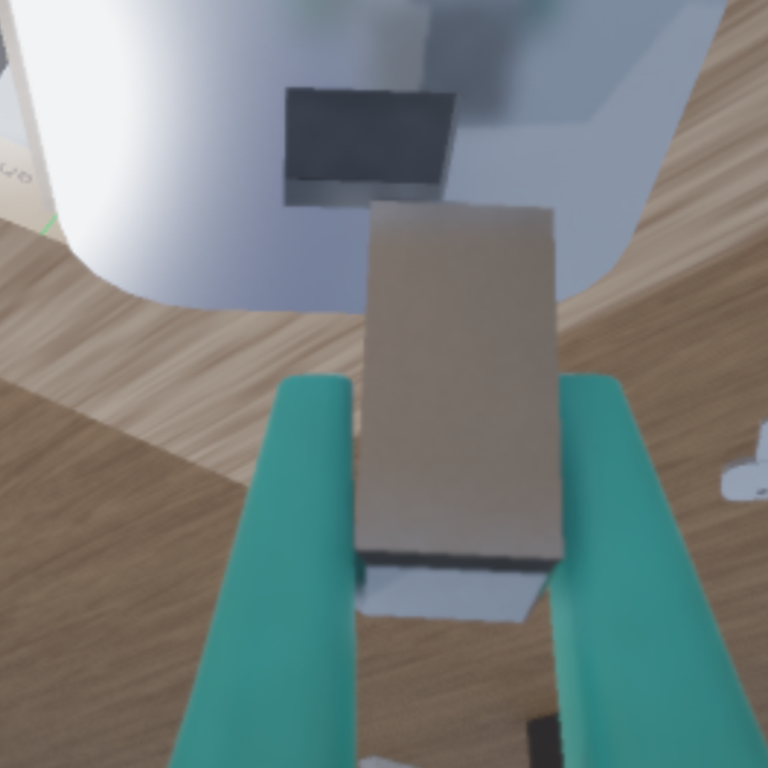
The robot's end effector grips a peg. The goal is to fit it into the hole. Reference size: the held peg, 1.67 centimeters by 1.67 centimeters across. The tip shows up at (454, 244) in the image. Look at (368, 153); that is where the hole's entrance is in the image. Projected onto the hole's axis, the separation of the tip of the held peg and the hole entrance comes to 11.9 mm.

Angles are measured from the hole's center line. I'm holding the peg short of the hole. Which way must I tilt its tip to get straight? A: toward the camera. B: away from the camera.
B
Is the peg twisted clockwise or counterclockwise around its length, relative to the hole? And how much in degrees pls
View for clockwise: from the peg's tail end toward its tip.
Counterclockwise, 3°
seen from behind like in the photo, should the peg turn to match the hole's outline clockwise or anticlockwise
clockwise
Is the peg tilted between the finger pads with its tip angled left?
No
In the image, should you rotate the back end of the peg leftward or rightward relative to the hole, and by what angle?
Rightward, 3°
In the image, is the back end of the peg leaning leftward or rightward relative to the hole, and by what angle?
Leftward, 3°
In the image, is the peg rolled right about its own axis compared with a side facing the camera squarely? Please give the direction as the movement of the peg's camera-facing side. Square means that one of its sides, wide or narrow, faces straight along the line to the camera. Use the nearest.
Yes
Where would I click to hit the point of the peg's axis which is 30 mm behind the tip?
(450, 534)
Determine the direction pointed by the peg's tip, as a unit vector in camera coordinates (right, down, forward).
[0.05, -0.92, 0.39]
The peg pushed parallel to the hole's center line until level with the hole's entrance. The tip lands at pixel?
(448, 152)
